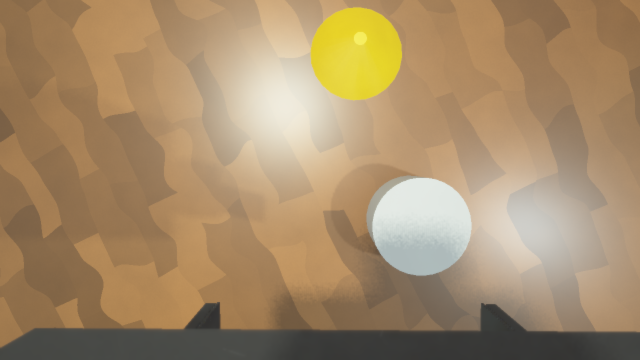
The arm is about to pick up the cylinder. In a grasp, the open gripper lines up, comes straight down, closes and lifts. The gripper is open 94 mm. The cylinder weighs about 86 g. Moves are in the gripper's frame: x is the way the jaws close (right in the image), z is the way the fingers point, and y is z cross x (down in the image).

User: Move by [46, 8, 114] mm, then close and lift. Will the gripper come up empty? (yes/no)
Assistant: yes

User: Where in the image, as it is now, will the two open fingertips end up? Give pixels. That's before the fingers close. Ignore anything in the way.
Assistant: [337, 260] and [478, 260]

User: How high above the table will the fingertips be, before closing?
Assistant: 13 mm

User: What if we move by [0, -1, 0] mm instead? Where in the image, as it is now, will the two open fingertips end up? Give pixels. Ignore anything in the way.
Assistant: [220, 319] and [480, 320]

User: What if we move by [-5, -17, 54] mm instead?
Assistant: [240, 242] and [425, 242]

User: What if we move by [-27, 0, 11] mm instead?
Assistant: [160, 309] and [397, 310]

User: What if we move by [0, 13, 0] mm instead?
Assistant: [221, 355] and [479, 357]

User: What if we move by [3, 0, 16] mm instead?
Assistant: [240, 306] and [472, 307]

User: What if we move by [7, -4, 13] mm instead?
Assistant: [247, 298] and [485, 299]

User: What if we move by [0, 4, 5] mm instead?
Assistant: [224, 326] and [474, 327]
